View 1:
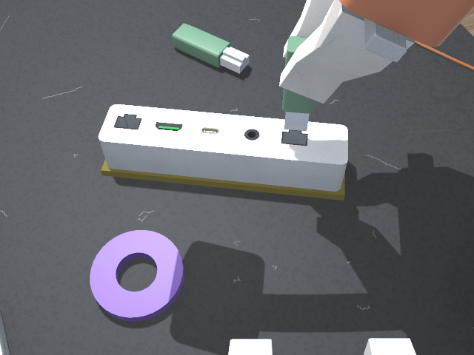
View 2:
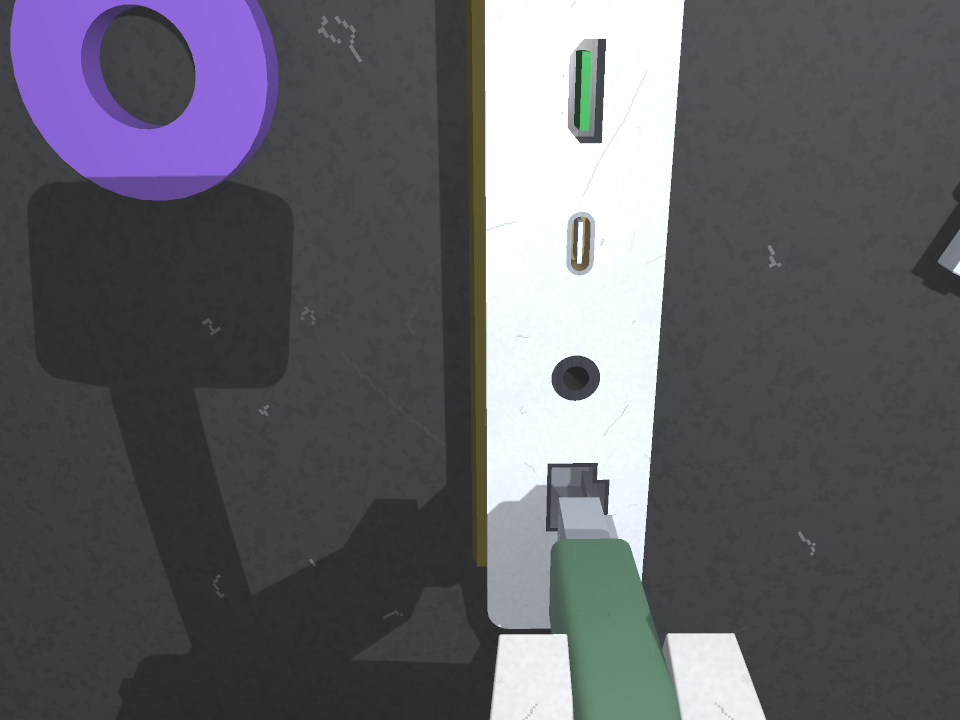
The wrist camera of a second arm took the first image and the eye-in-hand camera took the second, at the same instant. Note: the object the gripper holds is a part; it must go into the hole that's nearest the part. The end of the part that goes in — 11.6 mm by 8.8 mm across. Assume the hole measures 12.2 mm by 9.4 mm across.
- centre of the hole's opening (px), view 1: [294, 138]
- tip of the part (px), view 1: [295, 125]
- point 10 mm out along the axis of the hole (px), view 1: [296, 125]
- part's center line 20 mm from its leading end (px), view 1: [298, 97]
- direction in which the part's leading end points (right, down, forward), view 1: [0.02, 0.61, 0.79]
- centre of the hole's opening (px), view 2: [571, 497]
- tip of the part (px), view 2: [577, 527]
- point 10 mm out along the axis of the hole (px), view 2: [577, 528]
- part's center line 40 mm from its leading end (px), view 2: [614, 700]
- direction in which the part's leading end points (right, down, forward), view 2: [-0.01, -0.36, 0.93]
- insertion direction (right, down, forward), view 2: [0.00, -0.37, 0.93]
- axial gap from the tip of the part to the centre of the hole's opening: 9.8 mm
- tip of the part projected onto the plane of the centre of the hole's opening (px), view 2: [571, 497]
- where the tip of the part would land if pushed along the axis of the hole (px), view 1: [294, 138]

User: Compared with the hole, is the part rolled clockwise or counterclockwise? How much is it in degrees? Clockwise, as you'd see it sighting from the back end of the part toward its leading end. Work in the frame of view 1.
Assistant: 0 degrees

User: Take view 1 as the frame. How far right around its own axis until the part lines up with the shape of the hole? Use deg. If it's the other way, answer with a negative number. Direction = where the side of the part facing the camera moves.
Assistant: 0
